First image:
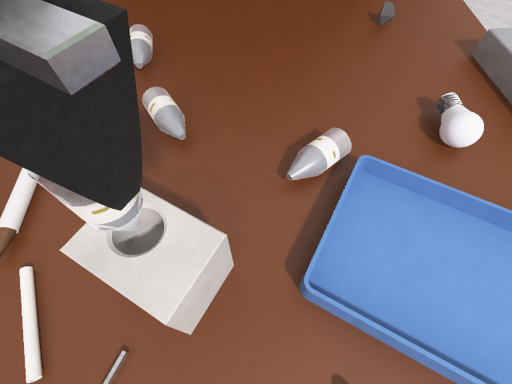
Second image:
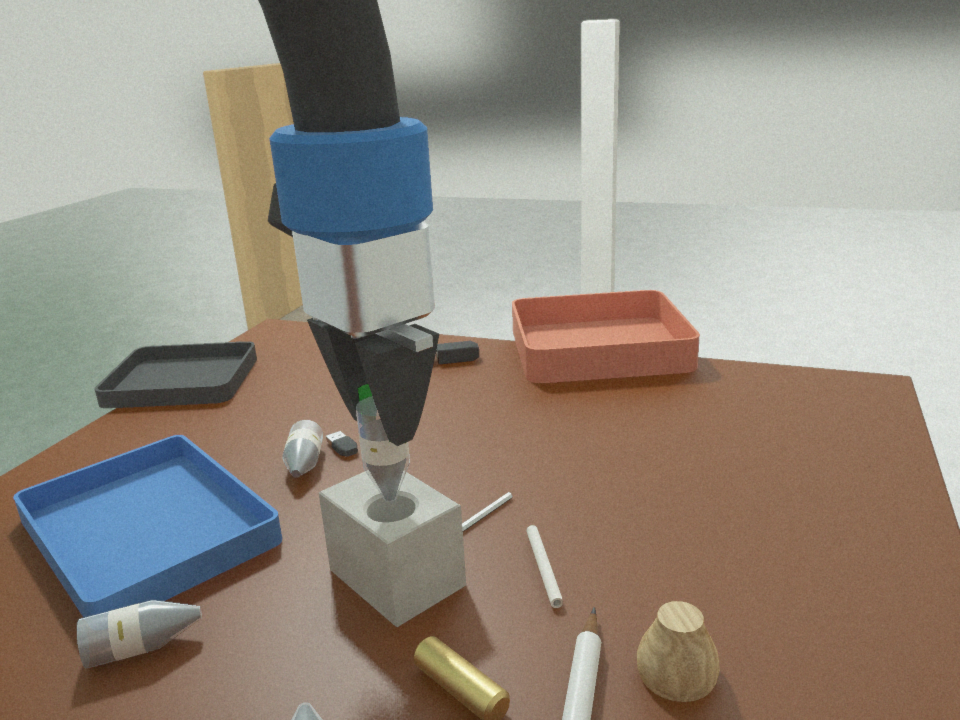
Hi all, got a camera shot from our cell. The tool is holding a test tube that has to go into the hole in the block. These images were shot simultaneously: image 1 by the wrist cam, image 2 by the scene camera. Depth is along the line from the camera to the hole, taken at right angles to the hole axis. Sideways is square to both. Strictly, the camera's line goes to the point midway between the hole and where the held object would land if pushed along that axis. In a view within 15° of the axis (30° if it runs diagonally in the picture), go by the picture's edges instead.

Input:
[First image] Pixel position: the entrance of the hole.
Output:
[136, 228]
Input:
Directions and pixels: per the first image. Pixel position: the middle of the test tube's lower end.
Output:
[133, 225]
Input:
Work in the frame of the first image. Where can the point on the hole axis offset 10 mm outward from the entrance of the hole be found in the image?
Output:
[128, 219]
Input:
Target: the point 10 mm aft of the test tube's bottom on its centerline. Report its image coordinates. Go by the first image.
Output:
[125, 216]
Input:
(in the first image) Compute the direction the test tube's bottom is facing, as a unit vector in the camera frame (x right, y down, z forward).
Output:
[0.00, 0.52, 0.85]
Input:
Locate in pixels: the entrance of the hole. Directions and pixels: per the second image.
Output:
[390, 506]
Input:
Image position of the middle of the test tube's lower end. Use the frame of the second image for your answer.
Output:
[390, 499]
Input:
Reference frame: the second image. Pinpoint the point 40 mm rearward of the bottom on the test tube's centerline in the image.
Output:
[383, 431]
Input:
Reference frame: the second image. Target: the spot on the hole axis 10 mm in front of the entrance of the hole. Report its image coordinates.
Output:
[389, 489]
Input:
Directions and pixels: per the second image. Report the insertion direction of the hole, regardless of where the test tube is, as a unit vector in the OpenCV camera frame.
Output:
[0.04, 0.92, 0.39]
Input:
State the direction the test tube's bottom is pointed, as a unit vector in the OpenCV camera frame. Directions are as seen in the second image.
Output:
[0.04, 0.92, 0.39]
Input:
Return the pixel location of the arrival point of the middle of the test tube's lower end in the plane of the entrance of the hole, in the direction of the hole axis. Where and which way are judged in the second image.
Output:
[391, 505]
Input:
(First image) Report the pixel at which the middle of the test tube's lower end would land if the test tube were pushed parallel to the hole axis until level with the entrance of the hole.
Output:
[136, 228]
